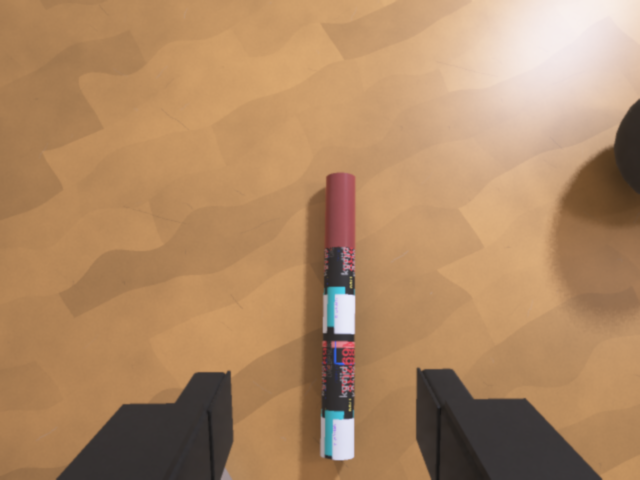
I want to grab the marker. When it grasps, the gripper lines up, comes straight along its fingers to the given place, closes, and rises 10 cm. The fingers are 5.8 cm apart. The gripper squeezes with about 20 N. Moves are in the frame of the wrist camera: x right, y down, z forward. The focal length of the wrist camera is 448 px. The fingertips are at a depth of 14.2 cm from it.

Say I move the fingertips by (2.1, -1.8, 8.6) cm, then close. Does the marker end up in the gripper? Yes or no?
Yes

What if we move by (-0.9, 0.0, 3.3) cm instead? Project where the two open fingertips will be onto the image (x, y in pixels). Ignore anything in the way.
(224, 374) and (374, 372)

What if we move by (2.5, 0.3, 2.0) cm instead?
(311, 392) and (472, 390)

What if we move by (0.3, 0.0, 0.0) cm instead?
(240, 405) and (424, 403)

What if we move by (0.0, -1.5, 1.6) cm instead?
(241, 347) and (406, 345)

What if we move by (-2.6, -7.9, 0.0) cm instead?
(150, 157) and (334, 154)

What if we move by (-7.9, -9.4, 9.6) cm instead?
(118, 161) and (227, 159)
